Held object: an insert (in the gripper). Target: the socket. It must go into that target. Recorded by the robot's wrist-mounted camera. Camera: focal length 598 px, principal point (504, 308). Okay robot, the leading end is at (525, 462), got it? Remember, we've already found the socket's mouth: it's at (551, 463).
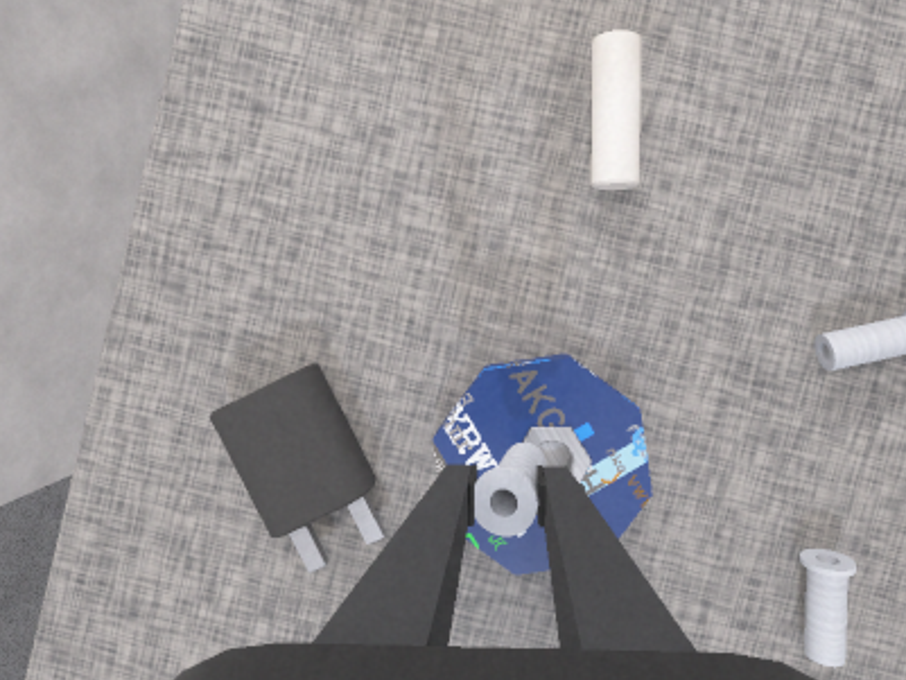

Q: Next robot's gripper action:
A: Swing the insert's back end 10 degrees to the right, pivoting on its leading end. Move the insert 8.3 mm to the right and 6.3 mm further from the camera. Then push it straight in.
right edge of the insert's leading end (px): (545, 460)
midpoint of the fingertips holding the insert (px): (506, 484)
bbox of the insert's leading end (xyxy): [505, 442, 545, 482]
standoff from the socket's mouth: 15.7 mm
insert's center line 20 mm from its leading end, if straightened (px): (526, 484)
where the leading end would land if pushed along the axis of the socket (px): (523, 448)
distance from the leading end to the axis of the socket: 10.4 mm
